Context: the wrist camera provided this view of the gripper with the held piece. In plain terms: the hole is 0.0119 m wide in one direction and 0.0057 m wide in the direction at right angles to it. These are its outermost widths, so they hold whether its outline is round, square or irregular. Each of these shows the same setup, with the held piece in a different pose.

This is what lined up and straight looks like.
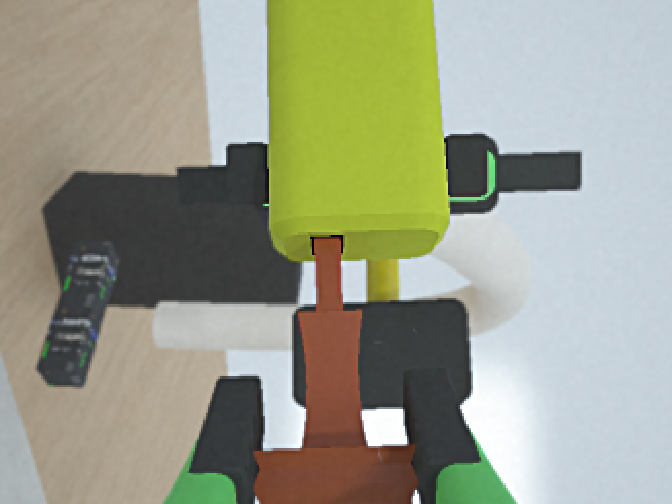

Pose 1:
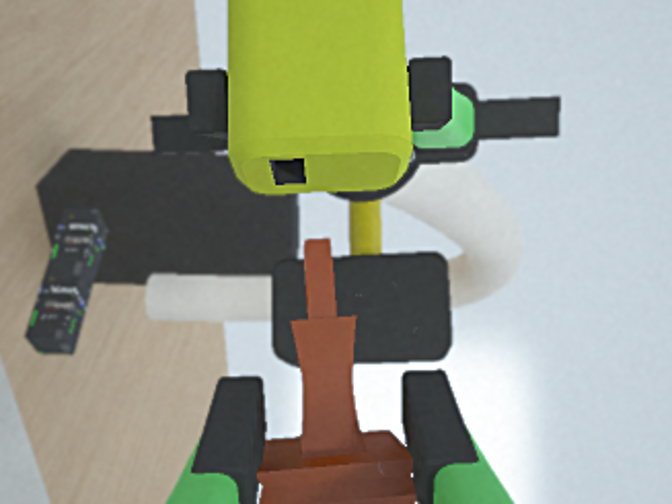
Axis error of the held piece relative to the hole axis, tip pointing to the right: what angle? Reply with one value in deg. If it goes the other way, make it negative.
-2
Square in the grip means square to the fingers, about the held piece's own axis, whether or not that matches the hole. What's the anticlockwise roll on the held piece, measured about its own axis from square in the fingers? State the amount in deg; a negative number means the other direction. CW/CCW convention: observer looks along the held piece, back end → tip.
-3
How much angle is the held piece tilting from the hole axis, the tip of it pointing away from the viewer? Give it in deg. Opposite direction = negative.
-8
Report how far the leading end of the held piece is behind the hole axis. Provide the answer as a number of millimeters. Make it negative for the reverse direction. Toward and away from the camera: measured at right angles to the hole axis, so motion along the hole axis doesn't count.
-1
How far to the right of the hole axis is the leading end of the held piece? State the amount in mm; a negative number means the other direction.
4
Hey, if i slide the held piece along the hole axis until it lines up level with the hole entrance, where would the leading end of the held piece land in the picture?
(313, 170)

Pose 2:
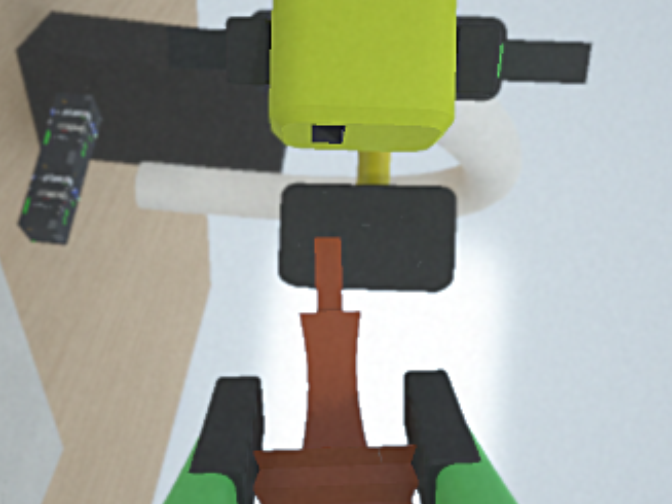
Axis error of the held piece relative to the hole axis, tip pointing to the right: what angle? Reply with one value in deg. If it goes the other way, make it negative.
-3
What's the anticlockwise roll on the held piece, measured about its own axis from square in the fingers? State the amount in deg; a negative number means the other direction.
0
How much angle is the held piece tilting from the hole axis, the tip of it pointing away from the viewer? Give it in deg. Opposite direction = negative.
11
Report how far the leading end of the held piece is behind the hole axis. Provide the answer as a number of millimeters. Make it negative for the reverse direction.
3
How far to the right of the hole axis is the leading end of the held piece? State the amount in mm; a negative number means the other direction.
0
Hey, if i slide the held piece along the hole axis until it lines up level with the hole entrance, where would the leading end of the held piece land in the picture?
(330, 139)

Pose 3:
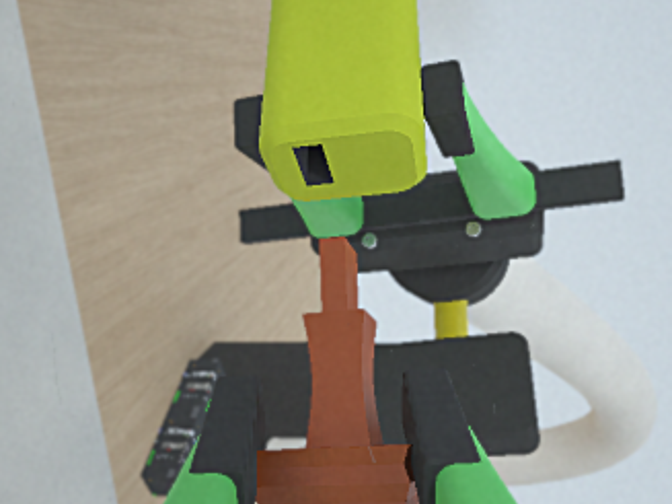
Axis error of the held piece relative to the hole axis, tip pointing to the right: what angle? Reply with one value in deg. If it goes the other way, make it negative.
-3
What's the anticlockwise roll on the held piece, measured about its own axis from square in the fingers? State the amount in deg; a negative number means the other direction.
13
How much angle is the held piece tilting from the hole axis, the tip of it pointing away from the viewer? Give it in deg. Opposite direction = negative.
-15
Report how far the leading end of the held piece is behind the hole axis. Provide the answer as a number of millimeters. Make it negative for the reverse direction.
-2
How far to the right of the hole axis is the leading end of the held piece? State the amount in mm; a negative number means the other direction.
5
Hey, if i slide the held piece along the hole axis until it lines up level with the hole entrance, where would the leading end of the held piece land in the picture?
(339, 161)

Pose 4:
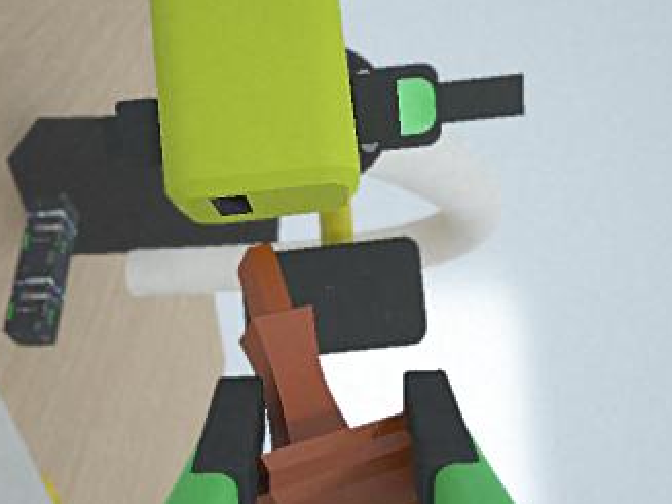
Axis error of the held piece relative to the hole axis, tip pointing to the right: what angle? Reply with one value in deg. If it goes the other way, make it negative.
-10
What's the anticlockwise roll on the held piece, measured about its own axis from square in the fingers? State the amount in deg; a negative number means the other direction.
-19
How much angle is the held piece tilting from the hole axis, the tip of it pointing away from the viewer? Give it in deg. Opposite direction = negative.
10
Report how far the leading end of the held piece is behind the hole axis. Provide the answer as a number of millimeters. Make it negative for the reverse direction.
10
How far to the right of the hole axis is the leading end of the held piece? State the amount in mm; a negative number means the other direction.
3
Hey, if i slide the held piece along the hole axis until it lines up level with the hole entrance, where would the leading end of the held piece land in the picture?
(249, 218)

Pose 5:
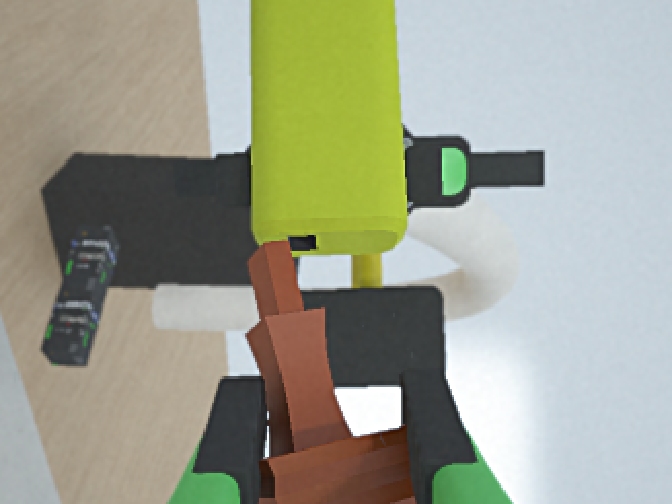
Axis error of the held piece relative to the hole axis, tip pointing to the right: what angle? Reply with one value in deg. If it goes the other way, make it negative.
-11
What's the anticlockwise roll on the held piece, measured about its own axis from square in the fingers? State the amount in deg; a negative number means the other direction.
-23
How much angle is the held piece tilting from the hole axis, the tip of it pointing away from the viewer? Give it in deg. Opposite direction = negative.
2
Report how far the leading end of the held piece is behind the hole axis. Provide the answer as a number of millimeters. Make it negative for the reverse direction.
-18
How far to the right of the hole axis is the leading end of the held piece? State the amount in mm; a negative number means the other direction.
-7
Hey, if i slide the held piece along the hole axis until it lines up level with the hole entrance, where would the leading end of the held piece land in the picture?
(266, 217)

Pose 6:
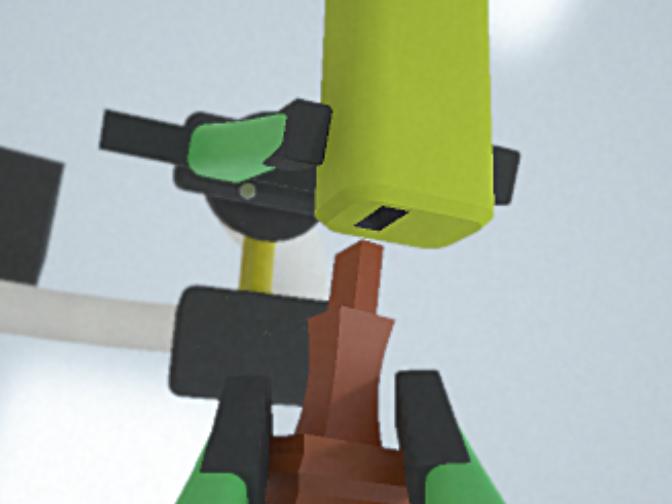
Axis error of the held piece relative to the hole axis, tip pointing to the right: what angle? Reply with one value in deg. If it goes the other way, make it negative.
5
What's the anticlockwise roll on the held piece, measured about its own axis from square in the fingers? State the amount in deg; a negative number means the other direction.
-27
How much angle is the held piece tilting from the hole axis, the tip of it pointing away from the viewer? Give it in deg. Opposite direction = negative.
2
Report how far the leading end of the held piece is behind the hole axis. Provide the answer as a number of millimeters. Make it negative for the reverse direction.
-1
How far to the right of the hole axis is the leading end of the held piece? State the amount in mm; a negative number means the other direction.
-4
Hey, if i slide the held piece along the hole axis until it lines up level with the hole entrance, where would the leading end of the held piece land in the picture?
(359, 216)

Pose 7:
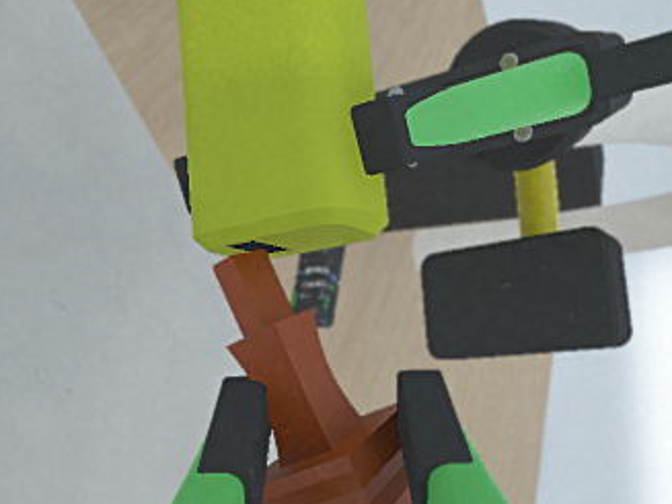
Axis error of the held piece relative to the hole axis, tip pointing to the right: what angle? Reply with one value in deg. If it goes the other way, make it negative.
-20
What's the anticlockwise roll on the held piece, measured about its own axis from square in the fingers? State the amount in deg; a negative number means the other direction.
28
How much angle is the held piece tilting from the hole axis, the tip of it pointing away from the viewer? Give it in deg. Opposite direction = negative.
-1
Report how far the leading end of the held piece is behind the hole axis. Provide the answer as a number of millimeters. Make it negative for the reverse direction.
-2
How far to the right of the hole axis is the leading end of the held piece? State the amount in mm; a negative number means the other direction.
-3
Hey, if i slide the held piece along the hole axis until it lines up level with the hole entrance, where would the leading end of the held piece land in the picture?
(238, 246)
